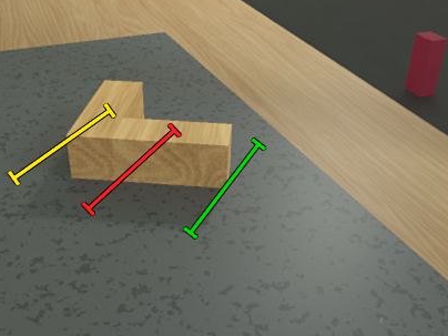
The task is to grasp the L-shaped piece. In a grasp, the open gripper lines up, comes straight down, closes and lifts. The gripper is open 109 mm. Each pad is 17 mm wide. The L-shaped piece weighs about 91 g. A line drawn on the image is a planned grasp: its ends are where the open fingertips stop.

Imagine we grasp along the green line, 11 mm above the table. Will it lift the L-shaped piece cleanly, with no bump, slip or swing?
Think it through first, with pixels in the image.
Open fingertips: [190, 232] and [258, 144]
Way in: clear.
The fingers overlap it by 21 mm from their tips.
They meet a corner or a slope.
That's too steep for friction to hold.
Answer: No.
